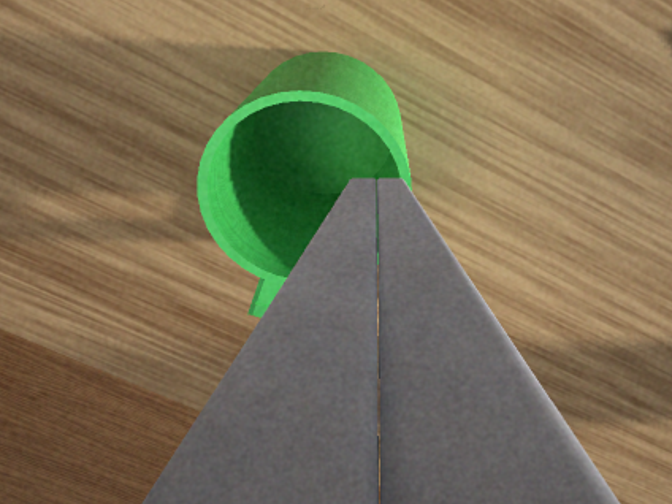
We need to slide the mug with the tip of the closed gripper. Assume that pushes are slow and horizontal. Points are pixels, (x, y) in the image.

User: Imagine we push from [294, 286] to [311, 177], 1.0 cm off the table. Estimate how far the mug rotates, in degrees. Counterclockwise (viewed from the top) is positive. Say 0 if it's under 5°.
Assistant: 0
